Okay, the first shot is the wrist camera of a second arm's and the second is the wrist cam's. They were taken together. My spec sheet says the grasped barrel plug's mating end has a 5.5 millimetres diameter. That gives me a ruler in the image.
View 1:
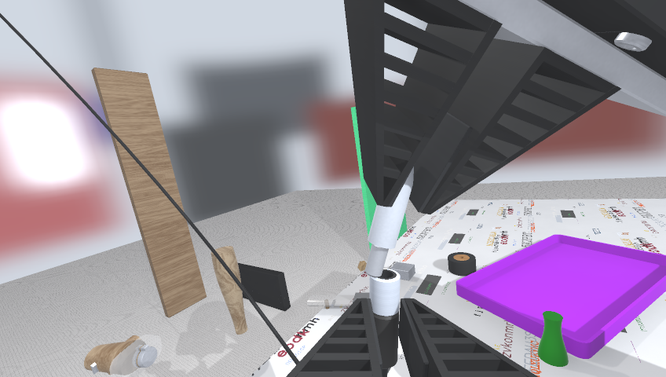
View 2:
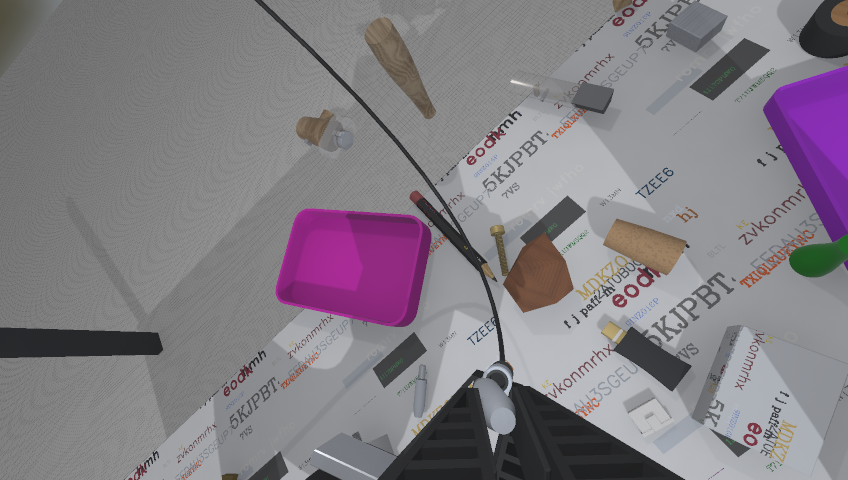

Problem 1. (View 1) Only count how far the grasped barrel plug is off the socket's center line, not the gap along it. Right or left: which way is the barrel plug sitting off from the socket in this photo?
left
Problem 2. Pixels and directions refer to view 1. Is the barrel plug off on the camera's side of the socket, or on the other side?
the camera's side
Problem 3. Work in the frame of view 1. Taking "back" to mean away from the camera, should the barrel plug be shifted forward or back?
back
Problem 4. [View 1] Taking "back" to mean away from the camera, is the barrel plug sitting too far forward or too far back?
too far forward
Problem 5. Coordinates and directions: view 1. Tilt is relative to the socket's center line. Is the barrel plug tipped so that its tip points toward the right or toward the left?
Its tip points toward the left.
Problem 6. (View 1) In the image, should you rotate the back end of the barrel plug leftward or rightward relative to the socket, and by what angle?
Leftward, 14°
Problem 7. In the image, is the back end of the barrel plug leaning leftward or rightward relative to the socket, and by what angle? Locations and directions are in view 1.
Rightward, 14°
